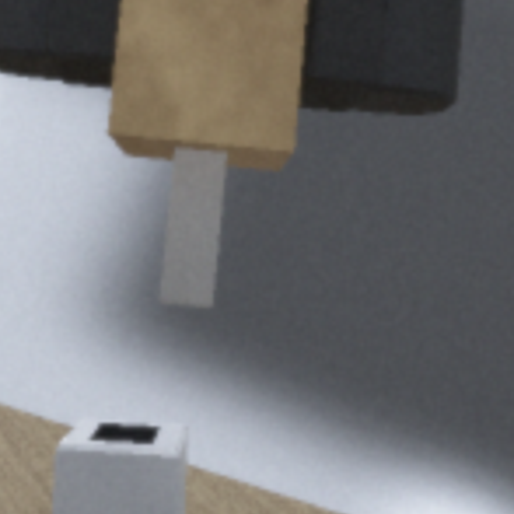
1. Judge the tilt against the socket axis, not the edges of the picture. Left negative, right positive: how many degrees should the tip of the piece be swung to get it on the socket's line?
3°
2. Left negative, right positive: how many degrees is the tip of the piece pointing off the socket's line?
-3°
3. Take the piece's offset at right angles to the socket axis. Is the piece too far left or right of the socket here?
right
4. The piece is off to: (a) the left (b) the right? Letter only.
b
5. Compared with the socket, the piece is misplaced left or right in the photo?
Right
